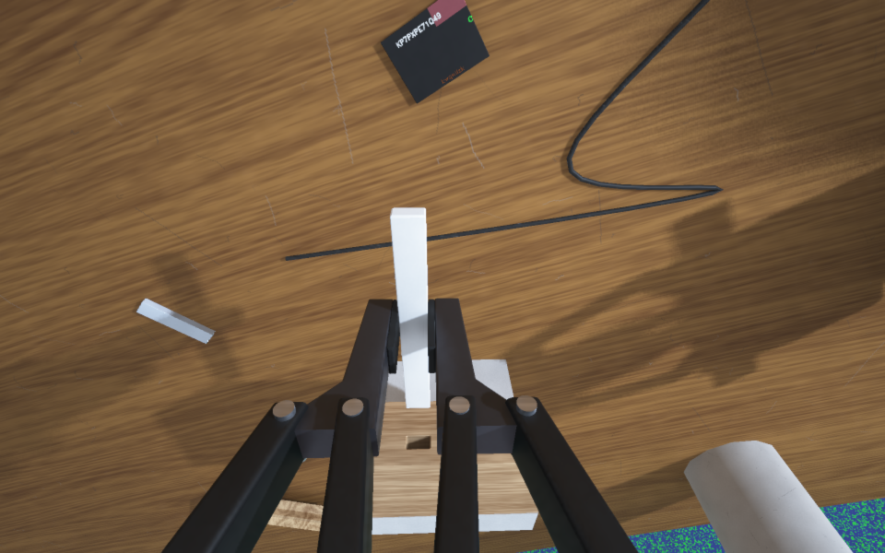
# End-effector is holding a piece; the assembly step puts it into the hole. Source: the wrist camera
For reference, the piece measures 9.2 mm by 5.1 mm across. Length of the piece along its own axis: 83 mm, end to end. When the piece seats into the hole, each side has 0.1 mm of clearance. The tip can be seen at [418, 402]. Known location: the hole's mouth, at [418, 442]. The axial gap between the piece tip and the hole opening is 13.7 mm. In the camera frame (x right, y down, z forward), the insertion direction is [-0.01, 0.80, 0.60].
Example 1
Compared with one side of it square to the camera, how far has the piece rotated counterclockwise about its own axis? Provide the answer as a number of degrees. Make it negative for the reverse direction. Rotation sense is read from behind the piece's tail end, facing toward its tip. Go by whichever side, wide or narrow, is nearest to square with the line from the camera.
-4
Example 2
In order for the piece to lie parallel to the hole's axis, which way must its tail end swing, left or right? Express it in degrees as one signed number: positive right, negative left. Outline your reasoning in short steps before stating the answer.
Tip at [418, 402]
50 mm back along its center line: [413, 306]
If it were straight, that would be at [413, 306]
The difference has a component of 0.3 px left
At about 3.2 px/mm, that's 0.3 / 3.2 = 0.1 mm
Its tail end leans asin(0.1 / 50) = 0° that way
Answer: 0
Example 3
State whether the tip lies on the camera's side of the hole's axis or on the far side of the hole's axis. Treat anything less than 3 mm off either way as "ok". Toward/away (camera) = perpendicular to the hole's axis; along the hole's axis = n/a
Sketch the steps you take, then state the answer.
Tip at [418, 402], hole at [418, 442]
Gap along the axis ≈ 13.7 mm
Pushed straight in, it lands at [419, 423]
Its miss has a component of 19.0 px away from the camera
Scale that way ≈ 2.28 px/mm
Offset = 19.0 / 2.28 = 8.3 mm
Answer: Far side
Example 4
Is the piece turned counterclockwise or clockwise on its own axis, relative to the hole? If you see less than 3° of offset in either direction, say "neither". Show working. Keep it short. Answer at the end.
Across its tip, its midline runs from [407, 403] to [429, 402]
Matched to the hole, that would run from [407, 403] to [429, 402]
So it's rolled about 0°
Answer: neither
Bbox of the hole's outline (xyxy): [405, 435, 430, 448]
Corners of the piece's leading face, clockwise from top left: [407, 398], [429, 398], [429, 407], [407, 407]
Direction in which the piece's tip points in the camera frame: [-0.01, 0.80, 0.60]
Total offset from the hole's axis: 8.4 mm
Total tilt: 0°
